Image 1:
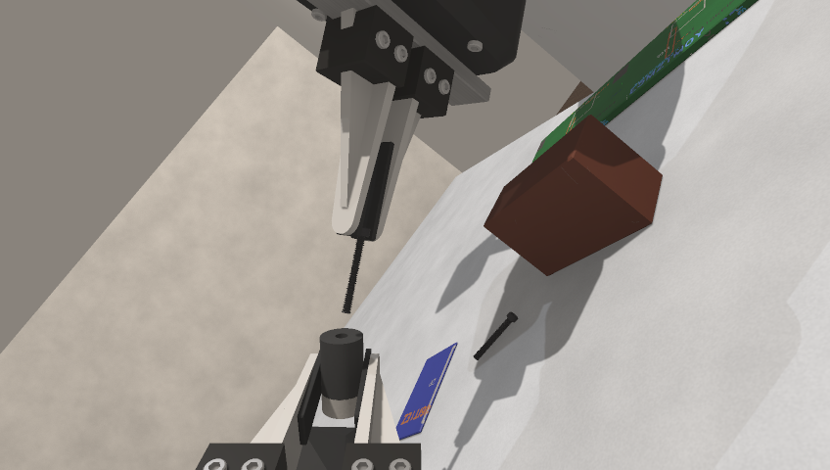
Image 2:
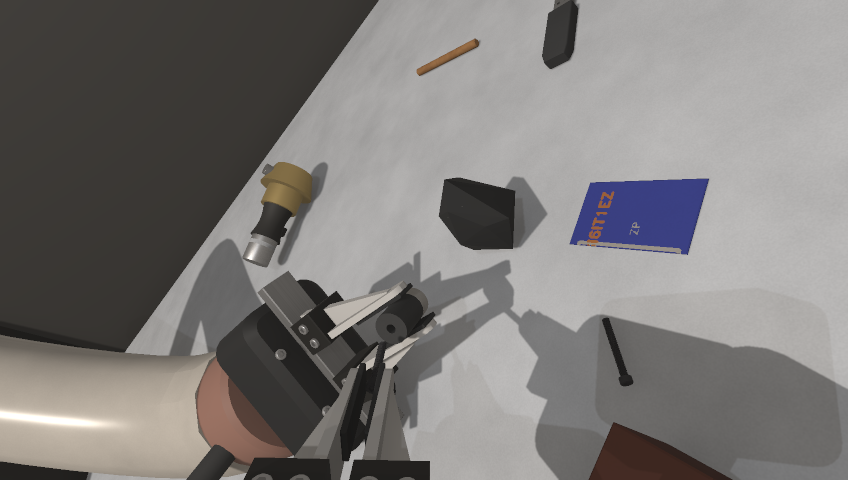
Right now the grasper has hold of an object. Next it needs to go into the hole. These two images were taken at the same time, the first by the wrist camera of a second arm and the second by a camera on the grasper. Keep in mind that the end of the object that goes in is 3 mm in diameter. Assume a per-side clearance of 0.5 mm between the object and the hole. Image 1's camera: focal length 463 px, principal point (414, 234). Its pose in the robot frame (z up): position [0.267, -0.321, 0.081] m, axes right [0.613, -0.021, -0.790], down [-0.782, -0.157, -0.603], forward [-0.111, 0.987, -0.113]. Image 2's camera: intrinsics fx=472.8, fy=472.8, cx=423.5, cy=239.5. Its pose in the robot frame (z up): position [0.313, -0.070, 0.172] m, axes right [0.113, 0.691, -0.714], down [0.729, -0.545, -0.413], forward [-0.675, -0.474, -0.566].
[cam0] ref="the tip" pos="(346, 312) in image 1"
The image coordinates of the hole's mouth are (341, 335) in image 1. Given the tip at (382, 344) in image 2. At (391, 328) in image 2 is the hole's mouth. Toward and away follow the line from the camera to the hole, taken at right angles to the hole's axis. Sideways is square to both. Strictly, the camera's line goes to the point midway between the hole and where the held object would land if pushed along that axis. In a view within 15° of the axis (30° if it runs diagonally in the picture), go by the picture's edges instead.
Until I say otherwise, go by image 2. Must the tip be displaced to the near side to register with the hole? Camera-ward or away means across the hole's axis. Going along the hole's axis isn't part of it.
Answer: Yes
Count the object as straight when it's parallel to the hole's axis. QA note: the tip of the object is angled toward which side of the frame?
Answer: Left
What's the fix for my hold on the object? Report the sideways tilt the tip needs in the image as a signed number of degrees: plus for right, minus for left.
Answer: 14°
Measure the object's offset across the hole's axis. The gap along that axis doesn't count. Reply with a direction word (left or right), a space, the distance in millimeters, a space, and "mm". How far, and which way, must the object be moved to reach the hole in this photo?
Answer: left 1.4 mm
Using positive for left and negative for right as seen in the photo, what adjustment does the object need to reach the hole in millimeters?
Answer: +1.4 mm
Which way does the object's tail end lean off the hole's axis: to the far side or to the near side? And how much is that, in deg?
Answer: 12 degrees to the near side
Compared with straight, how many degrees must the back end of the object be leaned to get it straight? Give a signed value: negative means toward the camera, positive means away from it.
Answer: +12°
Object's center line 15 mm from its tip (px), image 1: (355, 264)
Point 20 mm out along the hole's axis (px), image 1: (339, 272)
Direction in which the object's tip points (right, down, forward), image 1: [-0.19, 0.98, -0.10]
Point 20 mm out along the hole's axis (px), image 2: (367, 356)
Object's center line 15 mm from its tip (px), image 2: (377, 367)
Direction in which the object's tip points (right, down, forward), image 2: [0.04, -0.32, 0.95]
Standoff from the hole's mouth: 7.9 mm
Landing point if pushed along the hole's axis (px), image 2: (391, 334)
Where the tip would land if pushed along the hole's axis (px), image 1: (346, 337)
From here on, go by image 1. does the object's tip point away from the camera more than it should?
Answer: no
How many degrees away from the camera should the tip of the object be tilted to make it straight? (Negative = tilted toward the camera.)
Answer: 13°
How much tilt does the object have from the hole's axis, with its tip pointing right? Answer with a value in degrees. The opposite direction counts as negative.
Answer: -13
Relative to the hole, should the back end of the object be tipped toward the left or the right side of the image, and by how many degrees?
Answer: Toward the left side, 13 degrees
